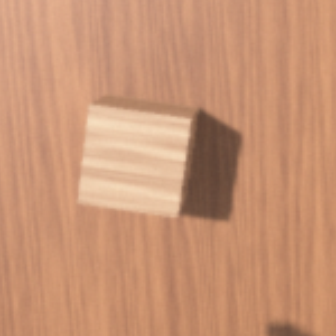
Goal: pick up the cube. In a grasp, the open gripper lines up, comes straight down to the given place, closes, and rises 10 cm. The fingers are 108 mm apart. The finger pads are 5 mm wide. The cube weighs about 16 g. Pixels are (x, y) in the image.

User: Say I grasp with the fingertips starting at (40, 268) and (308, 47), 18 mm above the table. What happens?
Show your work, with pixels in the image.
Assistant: Way in: clear.
The fingers overlap it by 11 mm from their tips.
They meet a corner or a slope.
That's too steep for friction to hold.
Answer: It slips out as the fingers close.
